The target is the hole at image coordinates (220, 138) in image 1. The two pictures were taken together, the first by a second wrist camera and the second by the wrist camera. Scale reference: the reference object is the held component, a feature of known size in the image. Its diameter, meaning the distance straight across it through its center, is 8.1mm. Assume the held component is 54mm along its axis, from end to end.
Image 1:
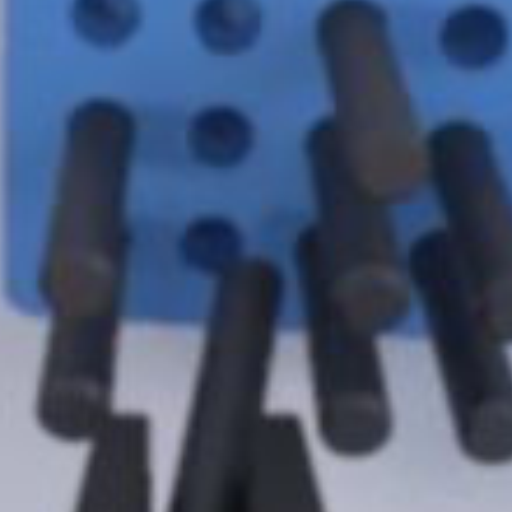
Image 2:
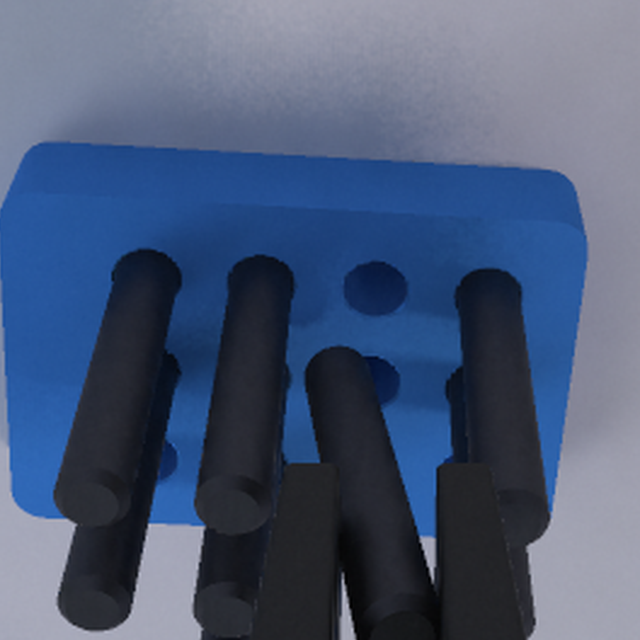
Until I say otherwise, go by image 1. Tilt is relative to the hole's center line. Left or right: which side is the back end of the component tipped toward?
Left

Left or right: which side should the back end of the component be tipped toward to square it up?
Right

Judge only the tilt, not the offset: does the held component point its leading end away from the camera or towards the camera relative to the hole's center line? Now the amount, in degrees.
10.0° towards

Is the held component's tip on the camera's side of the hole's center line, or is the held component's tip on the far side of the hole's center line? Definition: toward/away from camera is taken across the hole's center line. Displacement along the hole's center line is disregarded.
Far side

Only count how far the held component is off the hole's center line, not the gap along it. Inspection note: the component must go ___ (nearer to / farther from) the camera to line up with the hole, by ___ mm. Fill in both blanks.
Nearer to, 12 mm

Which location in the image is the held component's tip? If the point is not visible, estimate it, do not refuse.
(252, 277)

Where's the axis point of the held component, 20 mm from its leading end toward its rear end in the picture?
(231, 386)

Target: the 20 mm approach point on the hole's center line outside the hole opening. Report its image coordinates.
(222, 204)

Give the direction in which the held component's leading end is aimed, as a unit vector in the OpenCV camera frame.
[0.14, -0.60, 0.79]

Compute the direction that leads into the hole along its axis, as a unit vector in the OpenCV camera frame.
[0.00, -0.46, 0.89]

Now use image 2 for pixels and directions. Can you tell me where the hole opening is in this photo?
(368, 383)

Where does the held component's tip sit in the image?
(336, 372)

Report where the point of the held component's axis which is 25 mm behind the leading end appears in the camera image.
(361, 475)

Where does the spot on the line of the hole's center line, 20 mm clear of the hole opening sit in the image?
(366, 483)

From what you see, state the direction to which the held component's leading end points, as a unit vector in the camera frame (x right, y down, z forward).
[-0.14, -0.26, 0.95]

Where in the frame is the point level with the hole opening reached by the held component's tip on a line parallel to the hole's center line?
(339, 307)

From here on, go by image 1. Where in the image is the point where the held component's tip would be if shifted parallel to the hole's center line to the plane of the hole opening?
(249, 227)
